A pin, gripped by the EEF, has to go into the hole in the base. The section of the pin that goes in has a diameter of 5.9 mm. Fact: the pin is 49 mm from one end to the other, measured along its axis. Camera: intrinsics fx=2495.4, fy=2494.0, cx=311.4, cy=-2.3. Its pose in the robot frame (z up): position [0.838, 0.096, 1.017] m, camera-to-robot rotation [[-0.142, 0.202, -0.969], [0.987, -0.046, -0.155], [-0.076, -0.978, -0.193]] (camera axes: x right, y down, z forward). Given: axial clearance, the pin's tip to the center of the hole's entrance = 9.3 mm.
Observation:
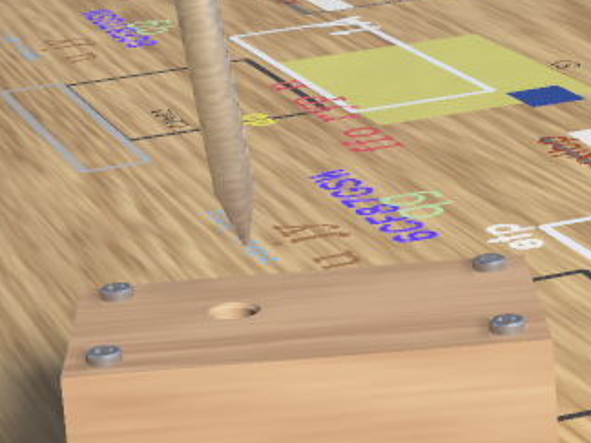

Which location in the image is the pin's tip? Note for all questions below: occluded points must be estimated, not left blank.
[246, 244]

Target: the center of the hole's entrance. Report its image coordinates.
[234, 310]

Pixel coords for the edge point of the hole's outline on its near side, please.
[234, 317]

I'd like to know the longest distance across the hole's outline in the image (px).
44

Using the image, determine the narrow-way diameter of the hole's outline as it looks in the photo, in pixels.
14

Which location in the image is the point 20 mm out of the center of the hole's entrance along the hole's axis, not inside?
[222, 174]

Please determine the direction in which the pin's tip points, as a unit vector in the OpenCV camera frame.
[0.17, 0.92, 0.35]

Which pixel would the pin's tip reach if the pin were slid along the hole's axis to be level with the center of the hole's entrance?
[251, 307]

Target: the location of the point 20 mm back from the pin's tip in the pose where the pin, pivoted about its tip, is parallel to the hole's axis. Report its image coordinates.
[234, 107]

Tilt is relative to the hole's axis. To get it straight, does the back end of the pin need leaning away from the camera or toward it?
Away from the camera

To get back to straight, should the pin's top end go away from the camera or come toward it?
Away

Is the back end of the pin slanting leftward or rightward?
It slants leftward.

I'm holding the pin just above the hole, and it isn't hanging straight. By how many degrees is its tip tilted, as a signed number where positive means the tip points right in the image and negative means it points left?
6.2°

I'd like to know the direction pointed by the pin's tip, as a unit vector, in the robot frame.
[-0.18, 0.07, -0.98]

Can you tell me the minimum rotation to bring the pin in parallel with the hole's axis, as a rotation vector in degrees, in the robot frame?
[-4, -10, 0]

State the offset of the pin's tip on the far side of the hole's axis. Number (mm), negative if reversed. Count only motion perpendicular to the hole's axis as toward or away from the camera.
+1
